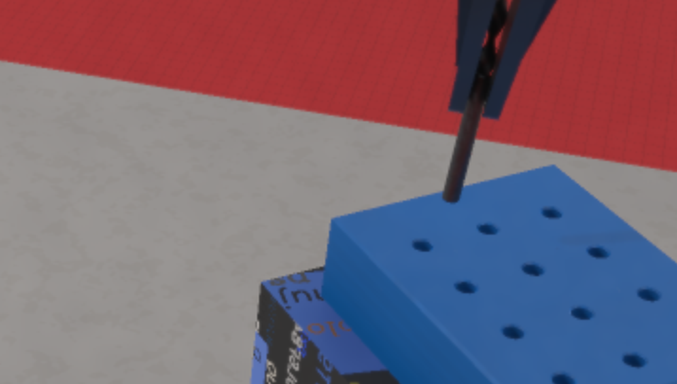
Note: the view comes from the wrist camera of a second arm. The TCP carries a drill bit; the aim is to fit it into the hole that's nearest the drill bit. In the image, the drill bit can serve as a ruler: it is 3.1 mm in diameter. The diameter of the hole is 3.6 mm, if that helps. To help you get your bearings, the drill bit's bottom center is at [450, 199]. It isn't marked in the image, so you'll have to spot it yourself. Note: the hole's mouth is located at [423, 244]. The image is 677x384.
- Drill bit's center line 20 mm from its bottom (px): [477, 94]
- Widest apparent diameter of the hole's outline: 20 px
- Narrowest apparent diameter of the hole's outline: 11 px
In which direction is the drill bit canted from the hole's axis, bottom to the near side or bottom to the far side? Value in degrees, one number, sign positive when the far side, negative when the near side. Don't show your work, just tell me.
-7
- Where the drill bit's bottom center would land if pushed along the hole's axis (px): [440, 247]
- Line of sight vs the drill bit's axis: 66°
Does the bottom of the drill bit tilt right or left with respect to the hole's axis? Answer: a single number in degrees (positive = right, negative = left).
-3
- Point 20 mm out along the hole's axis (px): [440, 149]
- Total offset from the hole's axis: 3.2 mm
